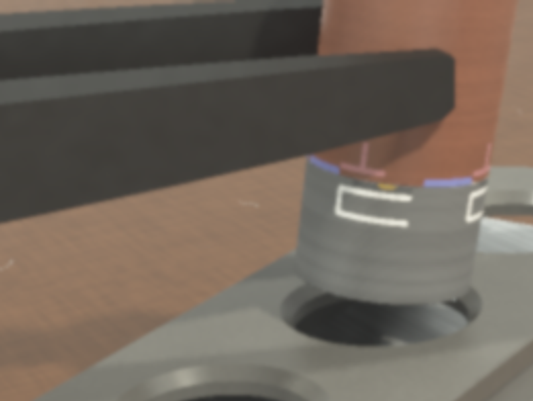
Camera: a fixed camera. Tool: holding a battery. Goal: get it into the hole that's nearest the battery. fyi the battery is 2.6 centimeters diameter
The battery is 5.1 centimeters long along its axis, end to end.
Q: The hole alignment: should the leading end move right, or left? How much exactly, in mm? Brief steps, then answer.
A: Leading end at (381, 278), hole at (380, 305)
Gap along the axis ≈ 4.7 mm
Pushed straight in, it lands at (381, 308)
Its miss has a component of 1.2 px right
Scale that way ≈ 6.75 px/mm
Offset = 1.2 / 6.75 = 0.2 mm
Answer: Left, 0.2 mm
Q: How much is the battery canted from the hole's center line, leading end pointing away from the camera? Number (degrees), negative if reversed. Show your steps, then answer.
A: If it were straight, the battery would be seen about 68° from end-on
It's seen about 73° from end-on
Its top leans 73 - 68 = 5° away from the camera, so its leading end points toward the camera
Answer: -5
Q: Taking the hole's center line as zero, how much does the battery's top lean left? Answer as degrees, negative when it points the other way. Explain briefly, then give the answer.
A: Leading end at (381, 278)
30 mm back along its center line: (411, 67)
If it were straight, that would be at (380, 70)
The difference has a component of 30.2 px right
At about 7.34 px/mm, that's 30.2 / 7.34 = 4.1 mm
Its top leans asin(4.1 / 30) = 8° that way, so its leading end points left
Answer: -8
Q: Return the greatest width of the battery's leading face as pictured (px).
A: 176 px
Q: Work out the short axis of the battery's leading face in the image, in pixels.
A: 51 px
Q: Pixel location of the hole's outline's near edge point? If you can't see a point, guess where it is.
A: (380, 341)
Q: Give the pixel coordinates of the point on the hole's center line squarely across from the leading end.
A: (380, 275)
